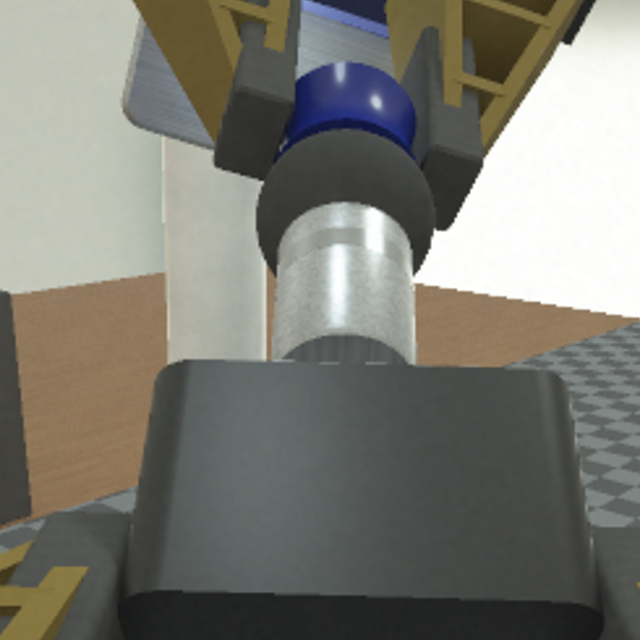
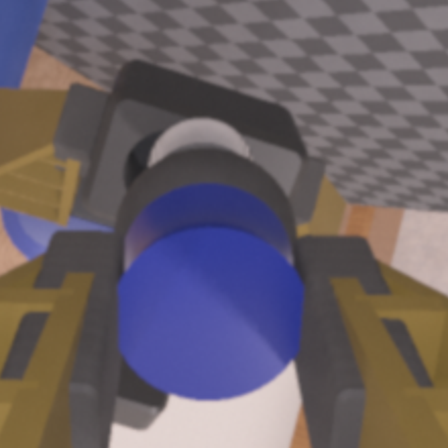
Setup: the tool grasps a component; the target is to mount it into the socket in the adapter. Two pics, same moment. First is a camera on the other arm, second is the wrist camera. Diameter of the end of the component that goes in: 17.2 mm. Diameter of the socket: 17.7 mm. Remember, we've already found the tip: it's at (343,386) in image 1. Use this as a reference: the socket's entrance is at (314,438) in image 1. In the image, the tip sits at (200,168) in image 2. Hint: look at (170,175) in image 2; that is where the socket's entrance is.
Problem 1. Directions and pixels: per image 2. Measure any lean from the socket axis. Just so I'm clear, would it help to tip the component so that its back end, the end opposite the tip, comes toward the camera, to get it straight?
No
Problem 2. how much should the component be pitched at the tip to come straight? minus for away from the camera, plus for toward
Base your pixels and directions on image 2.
+2°
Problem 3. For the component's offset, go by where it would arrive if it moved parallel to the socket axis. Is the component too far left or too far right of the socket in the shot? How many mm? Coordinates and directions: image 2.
Right, 5.2 mm
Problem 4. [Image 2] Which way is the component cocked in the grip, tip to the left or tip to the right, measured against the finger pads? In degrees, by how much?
0 degrees
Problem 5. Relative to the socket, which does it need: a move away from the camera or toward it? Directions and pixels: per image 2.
away
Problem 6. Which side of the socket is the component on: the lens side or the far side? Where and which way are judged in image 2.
the lens side
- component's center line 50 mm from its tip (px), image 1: (345,138)
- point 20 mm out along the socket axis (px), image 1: (319,301)
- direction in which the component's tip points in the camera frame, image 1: [-0.02, 0.79, -0.62]
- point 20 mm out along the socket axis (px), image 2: (168,218)
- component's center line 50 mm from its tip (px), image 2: (209,308)
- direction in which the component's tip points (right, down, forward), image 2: [0.00, -0.39, 0.92]
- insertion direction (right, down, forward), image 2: [0.01, -0.42, 0.91]
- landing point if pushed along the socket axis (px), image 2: (199,142)
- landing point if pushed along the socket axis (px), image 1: (341,485)
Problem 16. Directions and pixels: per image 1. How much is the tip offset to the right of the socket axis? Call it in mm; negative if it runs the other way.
3.0
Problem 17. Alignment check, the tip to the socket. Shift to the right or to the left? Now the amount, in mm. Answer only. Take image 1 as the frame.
left, 3.0 mm
